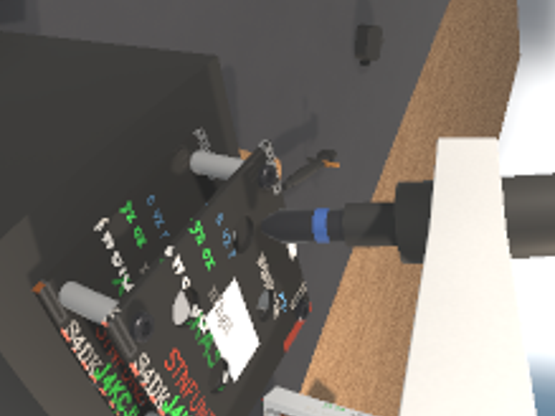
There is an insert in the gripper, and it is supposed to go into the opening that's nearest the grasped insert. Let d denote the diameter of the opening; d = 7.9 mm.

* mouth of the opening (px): (244, 234)
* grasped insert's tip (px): (263, 226)
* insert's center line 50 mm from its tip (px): (508, 218)
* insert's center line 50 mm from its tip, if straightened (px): (503, 274)
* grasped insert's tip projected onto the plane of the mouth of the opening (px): (254, 223)

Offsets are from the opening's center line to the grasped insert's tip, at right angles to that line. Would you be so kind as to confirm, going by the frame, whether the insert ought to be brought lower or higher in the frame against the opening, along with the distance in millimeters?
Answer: Lower, 3 mm

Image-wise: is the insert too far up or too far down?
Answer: Too far up

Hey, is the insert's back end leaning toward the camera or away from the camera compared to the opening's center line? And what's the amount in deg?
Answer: away, 8.3°

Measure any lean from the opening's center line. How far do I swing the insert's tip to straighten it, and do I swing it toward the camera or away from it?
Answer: 8.3°, away from the camera
